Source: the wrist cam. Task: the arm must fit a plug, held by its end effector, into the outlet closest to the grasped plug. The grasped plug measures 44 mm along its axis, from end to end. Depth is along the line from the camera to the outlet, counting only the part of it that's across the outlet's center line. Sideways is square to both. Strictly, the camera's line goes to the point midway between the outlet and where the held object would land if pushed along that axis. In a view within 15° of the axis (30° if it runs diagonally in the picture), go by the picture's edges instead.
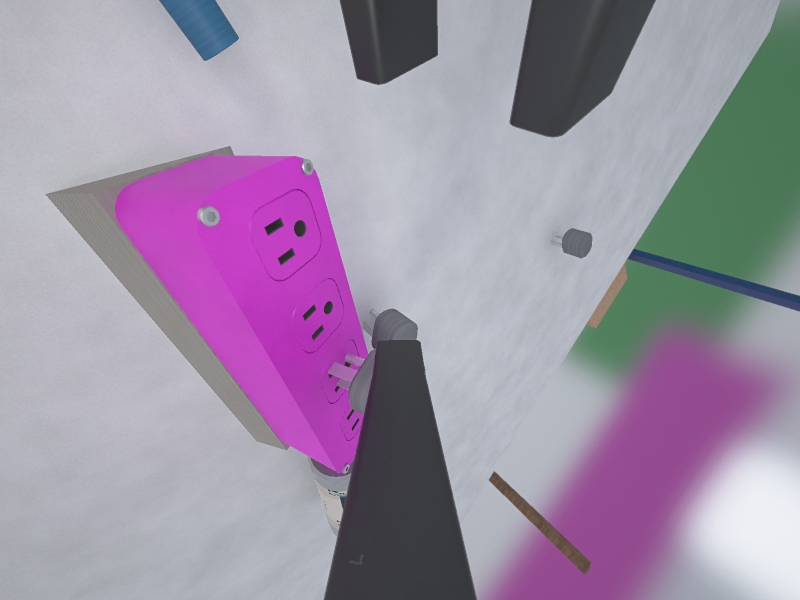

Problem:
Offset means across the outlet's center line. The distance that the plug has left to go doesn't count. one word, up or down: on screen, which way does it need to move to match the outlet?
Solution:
down
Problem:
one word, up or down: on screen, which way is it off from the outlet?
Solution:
up
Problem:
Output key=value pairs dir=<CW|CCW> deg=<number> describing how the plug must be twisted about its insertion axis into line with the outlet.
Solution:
dir=CW deg=7
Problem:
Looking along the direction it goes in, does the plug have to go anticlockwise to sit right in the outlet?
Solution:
No
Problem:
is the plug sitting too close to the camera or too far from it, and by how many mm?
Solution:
too close to the camera, 4 mm
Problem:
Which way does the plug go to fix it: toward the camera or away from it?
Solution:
Away from the camera, 4 mm.
